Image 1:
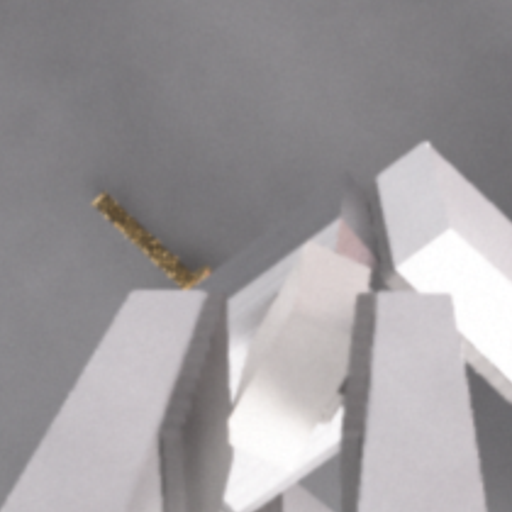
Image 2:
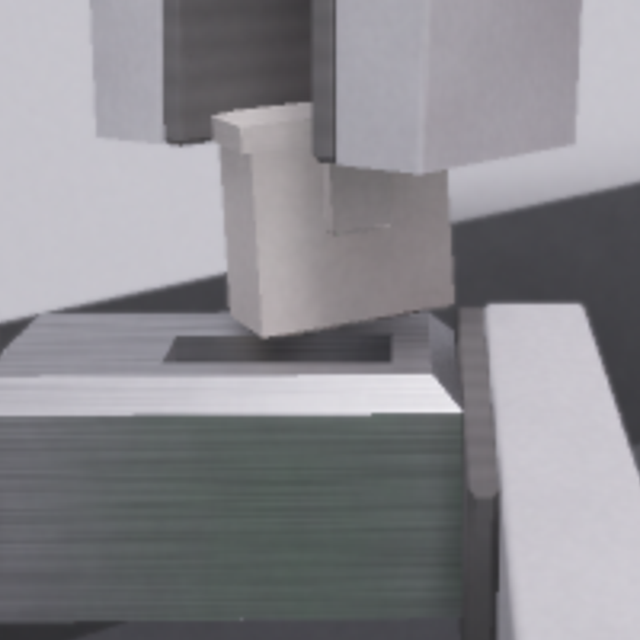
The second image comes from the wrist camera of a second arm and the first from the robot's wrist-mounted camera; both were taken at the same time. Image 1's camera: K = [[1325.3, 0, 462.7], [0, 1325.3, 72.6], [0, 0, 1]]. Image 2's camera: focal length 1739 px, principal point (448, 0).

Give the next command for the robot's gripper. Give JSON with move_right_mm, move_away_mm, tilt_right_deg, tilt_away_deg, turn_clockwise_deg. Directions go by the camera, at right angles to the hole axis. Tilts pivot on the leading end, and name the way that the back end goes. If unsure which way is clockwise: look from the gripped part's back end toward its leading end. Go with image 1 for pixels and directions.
{"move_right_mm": 3.3, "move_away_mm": 8.5, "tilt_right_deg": 0, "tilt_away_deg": -4, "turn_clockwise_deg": 24}
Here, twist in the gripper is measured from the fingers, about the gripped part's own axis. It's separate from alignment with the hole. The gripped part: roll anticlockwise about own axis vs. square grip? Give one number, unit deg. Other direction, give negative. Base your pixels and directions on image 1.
-27
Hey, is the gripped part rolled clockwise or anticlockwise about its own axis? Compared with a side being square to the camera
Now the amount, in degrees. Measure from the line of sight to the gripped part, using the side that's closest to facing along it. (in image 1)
Clockwise, 16 degrees
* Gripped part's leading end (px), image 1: (308, 307)
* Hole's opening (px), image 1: (327, 376)
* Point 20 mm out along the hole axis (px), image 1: (311, 480)
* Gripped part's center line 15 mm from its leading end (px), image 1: (292, 385)
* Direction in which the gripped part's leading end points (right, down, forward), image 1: [0.00, -0.35, 0.94]
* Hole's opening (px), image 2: (280, 348)
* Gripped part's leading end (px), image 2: (342, 313)
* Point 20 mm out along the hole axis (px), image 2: (279, 71)
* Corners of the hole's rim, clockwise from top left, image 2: (176, 336), (392, 334), (392, 362), (161, 363)
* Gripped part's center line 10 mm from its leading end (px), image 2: (334, 184)
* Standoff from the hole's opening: 0.7 mm
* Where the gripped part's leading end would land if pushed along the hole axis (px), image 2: (342, 322)
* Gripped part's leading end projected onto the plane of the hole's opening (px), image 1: (309, 304)
